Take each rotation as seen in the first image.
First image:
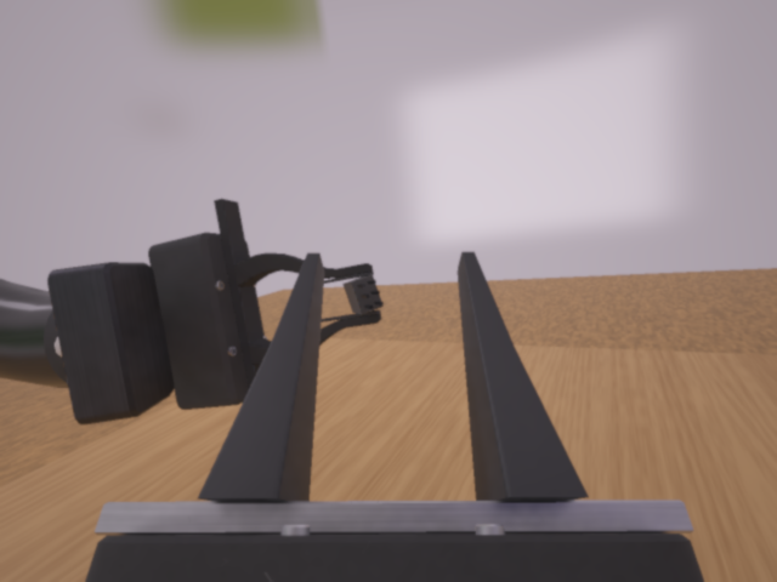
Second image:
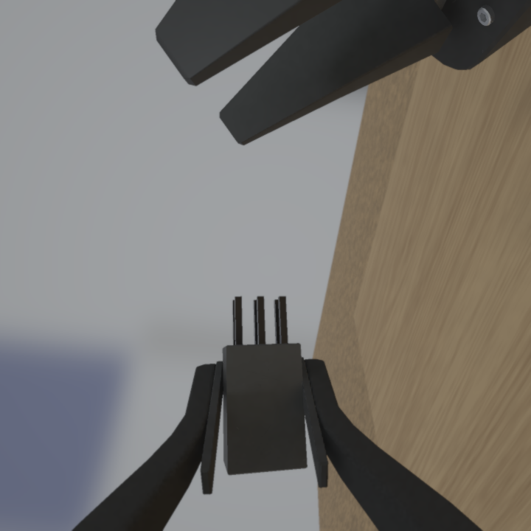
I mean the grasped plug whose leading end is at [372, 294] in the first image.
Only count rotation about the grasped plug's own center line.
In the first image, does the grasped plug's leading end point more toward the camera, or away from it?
Toward
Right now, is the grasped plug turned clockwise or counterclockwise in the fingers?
Counterclockwise
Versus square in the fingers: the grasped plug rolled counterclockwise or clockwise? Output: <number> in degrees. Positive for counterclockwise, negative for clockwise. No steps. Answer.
9
